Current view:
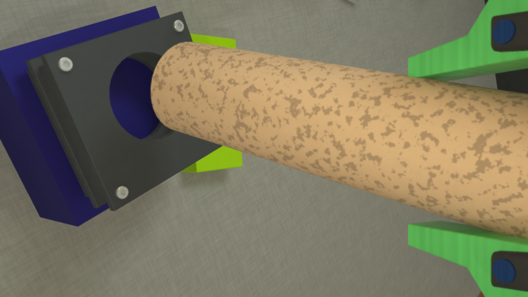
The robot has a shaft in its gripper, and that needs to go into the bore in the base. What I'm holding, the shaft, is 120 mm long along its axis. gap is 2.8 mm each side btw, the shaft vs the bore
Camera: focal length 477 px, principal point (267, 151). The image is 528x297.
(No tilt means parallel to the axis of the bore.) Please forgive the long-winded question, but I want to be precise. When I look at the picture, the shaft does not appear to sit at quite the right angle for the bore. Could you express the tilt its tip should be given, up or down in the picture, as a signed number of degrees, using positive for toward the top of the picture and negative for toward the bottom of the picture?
-15.1°

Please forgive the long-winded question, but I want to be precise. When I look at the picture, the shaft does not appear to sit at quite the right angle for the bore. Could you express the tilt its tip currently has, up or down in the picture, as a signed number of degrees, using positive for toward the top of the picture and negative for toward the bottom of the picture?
+15.1°

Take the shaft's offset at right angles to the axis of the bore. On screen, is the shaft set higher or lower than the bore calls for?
higher

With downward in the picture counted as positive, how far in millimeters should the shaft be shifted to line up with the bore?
+1 mm

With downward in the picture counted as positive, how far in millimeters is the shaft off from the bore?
-1 mm

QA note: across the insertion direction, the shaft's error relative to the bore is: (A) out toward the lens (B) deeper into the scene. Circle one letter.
A

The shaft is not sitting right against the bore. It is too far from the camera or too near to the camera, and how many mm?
Too near to the camera, by 8 mm.

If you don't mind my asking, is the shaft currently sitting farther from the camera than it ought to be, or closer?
closer

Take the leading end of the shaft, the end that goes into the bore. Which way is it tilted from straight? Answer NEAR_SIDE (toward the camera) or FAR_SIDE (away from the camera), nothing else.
NEAR_SIDE
